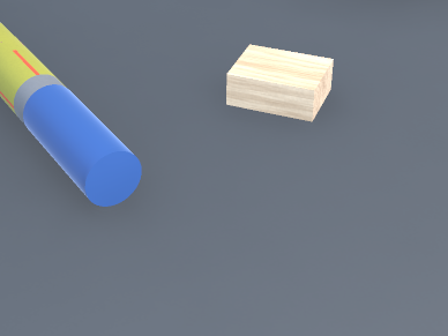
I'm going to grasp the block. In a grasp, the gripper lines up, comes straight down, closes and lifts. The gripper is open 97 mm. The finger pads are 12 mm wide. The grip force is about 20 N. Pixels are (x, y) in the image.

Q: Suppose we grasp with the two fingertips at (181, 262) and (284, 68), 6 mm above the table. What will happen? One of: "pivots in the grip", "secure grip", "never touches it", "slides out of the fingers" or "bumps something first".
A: bumps something first
